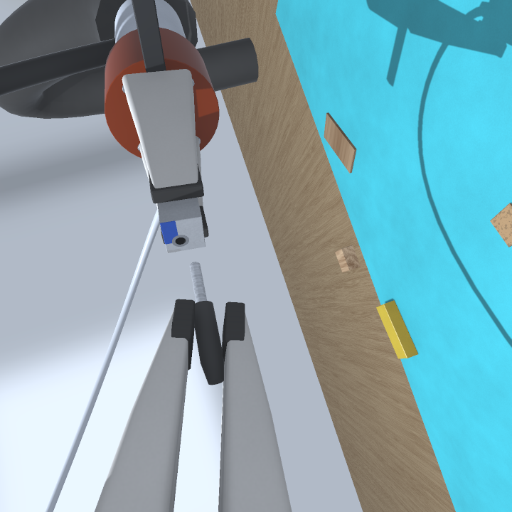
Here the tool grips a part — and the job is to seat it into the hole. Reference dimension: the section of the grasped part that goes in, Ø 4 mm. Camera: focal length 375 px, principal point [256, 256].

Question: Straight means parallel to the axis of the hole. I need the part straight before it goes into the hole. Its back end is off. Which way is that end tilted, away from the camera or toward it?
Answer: Away from the camera.
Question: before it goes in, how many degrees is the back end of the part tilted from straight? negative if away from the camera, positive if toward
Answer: -5°
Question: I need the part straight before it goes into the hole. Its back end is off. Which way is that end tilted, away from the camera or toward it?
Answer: Away from the camera.
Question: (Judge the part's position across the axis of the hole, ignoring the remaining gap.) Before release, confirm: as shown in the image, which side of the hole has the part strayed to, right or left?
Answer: Right
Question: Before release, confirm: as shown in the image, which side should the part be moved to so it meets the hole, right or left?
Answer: Left
